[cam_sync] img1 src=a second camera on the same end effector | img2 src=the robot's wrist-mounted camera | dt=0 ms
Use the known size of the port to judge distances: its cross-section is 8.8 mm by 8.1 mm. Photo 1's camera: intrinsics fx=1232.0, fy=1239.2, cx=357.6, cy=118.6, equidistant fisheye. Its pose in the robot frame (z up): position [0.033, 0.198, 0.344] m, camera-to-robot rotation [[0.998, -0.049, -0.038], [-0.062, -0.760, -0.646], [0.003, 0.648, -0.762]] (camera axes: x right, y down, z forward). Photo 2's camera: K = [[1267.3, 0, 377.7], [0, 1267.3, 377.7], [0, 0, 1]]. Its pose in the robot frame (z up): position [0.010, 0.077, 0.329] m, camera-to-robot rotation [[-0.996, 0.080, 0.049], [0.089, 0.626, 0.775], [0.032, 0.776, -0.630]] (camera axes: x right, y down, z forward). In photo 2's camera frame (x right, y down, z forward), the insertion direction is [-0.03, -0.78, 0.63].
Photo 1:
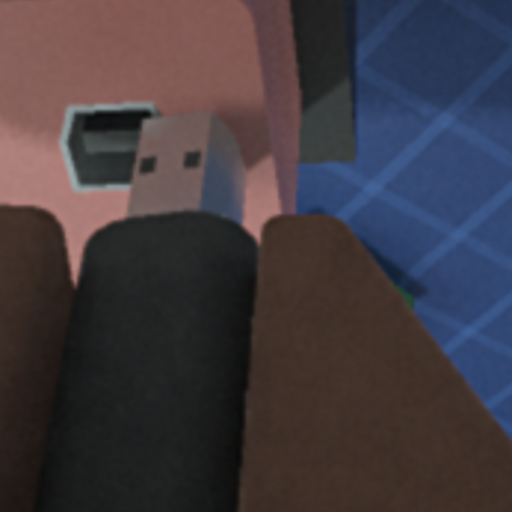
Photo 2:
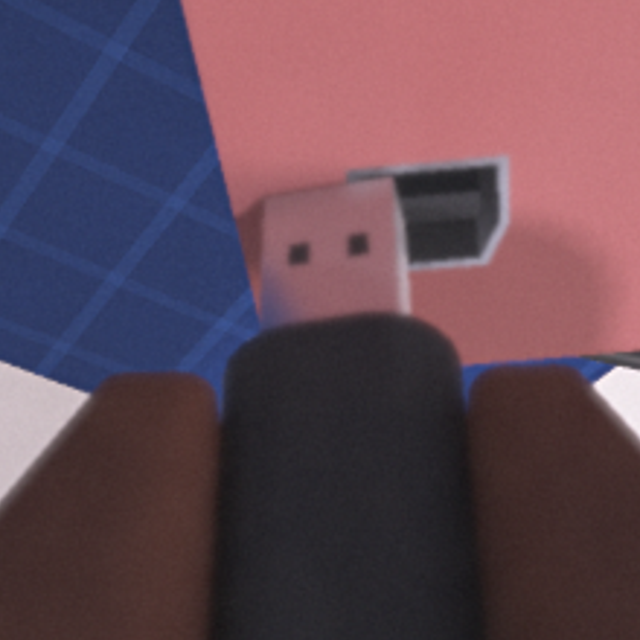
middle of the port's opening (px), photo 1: [120, 147]
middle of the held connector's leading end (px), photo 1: [189, 146]
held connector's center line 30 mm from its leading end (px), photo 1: [147, 464]
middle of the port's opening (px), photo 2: [430, 217]
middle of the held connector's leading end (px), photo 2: [340, 227]
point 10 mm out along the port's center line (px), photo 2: [440, 336]
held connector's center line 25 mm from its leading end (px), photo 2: [346, 565]
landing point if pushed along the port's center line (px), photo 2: [340, 224]
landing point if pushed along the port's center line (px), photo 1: [189, 144]
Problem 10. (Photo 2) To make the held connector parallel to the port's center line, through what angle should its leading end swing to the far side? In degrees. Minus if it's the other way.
-1
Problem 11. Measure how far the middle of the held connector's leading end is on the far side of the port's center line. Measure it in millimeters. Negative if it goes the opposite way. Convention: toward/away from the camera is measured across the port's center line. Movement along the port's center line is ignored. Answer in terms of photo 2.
0.2
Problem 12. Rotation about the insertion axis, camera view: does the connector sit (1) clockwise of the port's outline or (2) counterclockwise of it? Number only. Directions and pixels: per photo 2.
2
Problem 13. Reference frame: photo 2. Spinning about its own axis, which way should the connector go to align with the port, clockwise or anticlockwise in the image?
It should go clockwise.
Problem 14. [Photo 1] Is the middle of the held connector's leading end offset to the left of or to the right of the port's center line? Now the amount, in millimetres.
right, 5.5 mm
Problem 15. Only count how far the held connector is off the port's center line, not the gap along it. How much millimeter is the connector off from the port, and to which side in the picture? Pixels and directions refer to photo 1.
5.5 mm to the right
